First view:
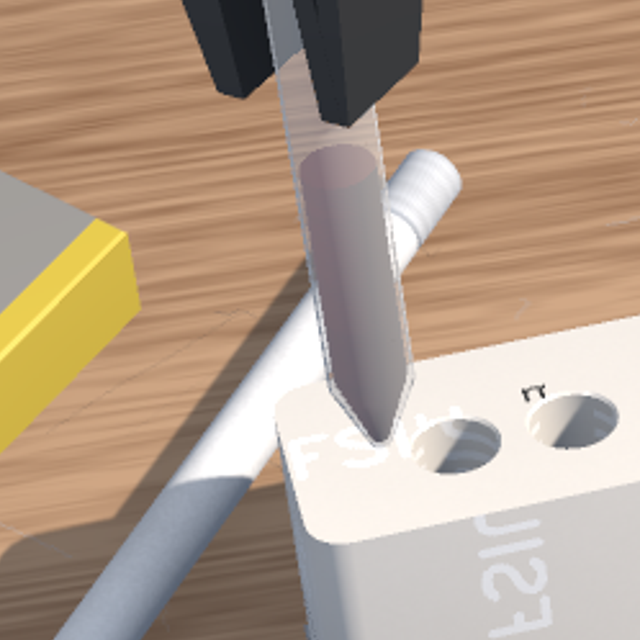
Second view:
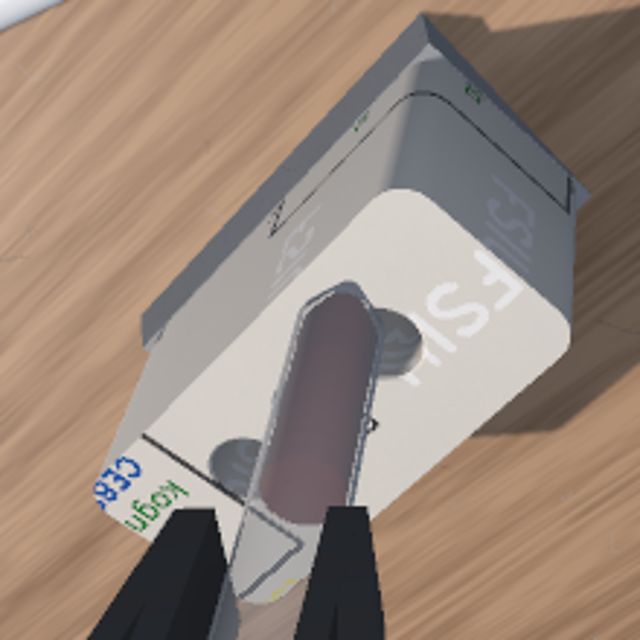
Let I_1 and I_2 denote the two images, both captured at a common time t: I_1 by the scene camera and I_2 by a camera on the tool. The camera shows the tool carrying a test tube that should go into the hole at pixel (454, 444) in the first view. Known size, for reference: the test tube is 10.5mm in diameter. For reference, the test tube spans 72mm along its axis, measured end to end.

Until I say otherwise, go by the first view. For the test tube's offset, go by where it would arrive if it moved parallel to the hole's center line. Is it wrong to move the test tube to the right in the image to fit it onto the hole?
No
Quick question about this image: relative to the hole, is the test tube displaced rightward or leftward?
It's displaced leftward.
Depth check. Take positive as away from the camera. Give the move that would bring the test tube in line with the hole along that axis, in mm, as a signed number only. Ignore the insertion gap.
+13.0
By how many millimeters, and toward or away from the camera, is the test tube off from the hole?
13.0 mm toward the camera.
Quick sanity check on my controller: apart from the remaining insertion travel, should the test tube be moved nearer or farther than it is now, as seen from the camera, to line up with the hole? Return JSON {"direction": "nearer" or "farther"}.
{"direction": "farther"}
